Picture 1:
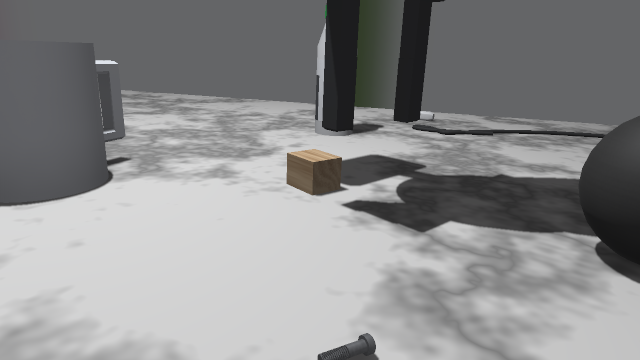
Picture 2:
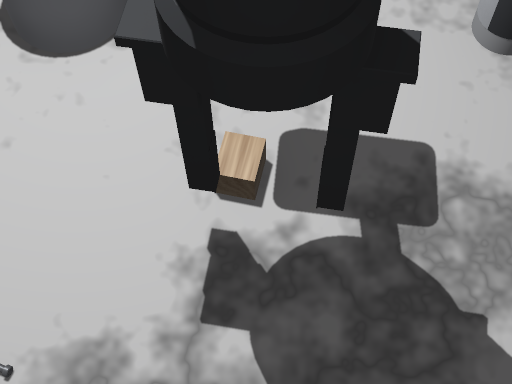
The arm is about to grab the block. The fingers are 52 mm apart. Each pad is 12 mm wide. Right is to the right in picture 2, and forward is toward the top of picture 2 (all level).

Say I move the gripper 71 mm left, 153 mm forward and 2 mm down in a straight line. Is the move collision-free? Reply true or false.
false
